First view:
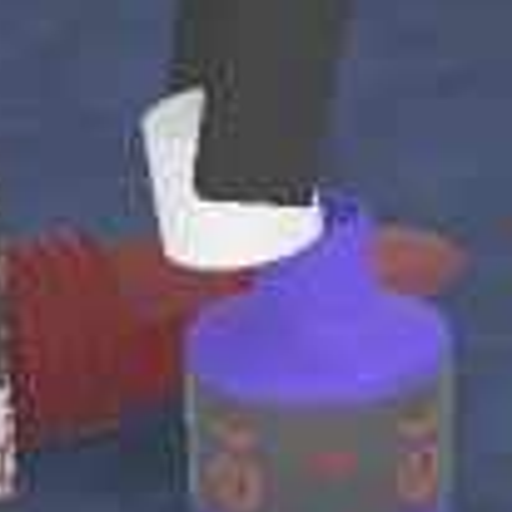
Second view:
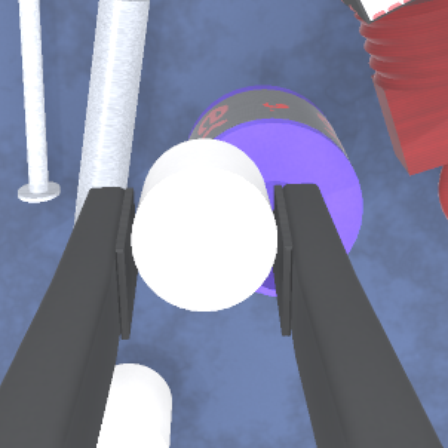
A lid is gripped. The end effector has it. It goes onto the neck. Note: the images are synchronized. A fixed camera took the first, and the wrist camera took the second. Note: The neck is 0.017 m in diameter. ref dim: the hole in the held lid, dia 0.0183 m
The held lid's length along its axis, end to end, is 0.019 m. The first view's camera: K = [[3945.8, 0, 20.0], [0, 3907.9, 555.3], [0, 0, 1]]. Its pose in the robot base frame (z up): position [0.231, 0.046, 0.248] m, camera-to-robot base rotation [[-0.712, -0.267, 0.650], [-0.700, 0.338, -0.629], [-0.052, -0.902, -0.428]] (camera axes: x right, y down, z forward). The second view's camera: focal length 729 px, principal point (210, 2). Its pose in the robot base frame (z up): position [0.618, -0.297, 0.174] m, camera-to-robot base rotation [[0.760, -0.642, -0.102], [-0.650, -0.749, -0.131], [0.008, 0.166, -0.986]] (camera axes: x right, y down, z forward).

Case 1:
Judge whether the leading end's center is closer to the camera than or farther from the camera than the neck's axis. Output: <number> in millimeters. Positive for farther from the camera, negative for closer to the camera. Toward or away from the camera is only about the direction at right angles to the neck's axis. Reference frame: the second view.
-13.7
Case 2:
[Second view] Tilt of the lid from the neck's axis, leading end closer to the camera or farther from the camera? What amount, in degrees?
farther, 7°
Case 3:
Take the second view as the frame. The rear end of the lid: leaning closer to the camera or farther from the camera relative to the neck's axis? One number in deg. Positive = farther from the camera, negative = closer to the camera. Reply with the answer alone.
-7
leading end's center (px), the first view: (243, 237)
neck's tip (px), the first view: (314, 211)
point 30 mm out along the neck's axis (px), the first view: (309, 13)
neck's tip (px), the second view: (281, 256)
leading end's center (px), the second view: (204, 200)
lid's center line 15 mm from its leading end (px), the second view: (204, 229)
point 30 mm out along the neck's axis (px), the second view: (303, 361)
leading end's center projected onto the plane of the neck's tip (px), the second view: (204, 194)
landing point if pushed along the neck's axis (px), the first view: (243, 253)
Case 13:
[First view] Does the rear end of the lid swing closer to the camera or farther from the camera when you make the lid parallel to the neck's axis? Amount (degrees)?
farther, 1°
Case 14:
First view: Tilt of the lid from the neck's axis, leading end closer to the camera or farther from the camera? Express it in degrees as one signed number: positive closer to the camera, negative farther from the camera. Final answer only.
-1
